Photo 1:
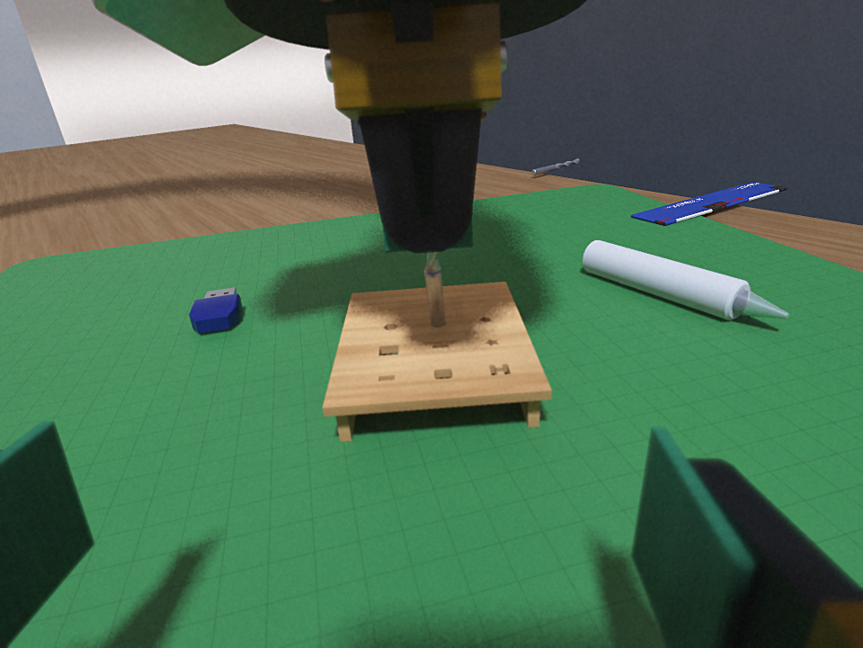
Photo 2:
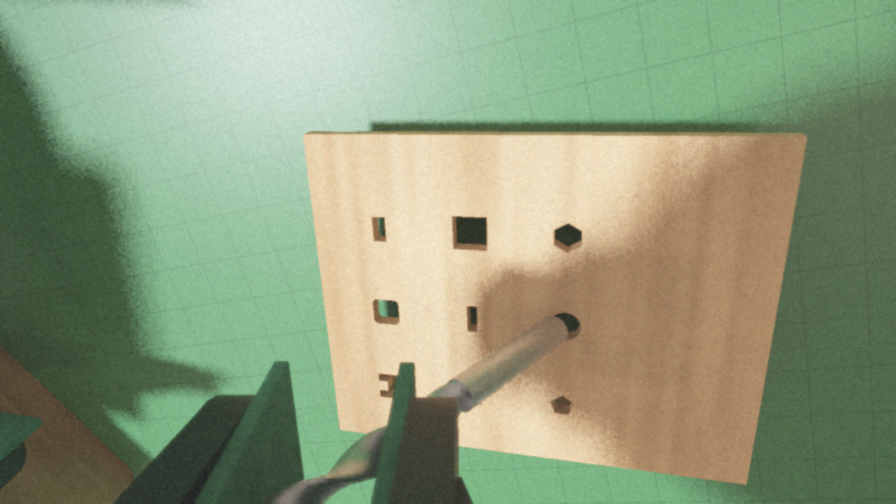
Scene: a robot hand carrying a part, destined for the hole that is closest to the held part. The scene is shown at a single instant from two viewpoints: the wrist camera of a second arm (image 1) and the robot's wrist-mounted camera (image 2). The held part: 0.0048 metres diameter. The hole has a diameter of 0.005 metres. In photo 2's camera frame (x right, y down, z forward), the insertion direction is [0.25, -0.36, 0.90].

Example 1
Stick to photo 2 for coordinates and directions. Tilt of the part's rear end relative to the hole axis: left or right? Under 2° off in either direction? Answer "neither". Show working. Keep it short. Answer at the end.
Leading end at (556, 328)
30 mm back along its center line: (427, 417)
If it were straight, that would be at (535, 455)
The difference has a component of 115.1 px left
At about 8.45 px/mm, that's 115.1 / 8.45 = 13.6 mm
Its rear end leans asin(13.6 / 30) = 27° that way, so its leading end points right
Answer: left
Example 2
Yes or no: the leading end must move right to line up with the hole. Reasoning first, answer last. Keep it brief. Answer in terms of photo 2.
Leading end at (556, 328), hole at (564, 326)
Gap along the axis ≈ 1.0 mm
Pushed straight in, it lands at (556, 325)
Its miss has a component of 8.1 px left
Scale that way ≈ 6.4 px/mm
Offset = 8.1 / 6.4 = 1.3 mm
Answer: yes
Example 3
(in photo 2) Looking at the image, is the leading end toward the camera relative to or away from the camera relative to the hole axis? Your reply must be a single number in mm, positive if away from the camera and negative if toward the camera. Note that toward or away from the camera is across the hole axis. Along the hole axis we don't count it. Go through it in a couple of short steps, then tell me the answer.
Photo 2: leading end at (556, 328), hole at (564, 326)
Photo 1: leading end at (438, 322), hole at (438, 323)
Let g be the gap along the axis, d the offset away from photo 2's camera, and s the offset to the right in photo 2
s ≈ -1.3 mm
In photo 2 it looks 0.6 mm out along the axis: 0.48 g + 0.88 d + 0.01 s = 0.6
In photo 1 it looks 0.3 mm out along the axis: 0.89 g - 0.04 d + 0.45 s = 0.3
Solving: g = 1.0 mm, d = 0.2 mm
Answer: 0.2
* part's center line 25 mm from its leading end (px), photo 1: (432, 268)
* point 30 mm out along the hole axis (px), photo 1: (431, 231)
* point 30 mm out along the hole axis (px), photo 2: (547, 451)
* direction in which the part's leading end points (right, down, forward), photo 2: [0.66, -0.27, 0.70]
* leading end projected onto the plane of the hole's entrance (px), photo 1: (438, 325)
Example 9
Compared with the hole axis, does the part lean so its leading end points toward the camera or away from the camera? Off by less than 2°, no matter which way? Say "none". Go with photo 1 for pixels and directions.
away
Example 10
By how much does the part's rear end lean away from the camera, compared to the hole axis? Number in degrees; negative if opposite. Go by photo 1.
-27
